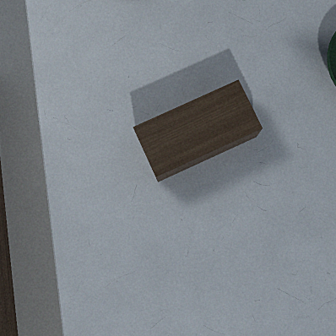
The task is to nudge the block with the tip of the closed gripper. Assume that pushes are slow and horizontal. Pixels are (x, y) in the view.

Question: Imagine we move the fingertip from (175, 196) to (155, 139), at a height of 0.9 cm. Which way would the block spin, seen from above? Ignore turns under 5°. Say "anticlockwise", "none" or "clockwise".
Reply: clockwise
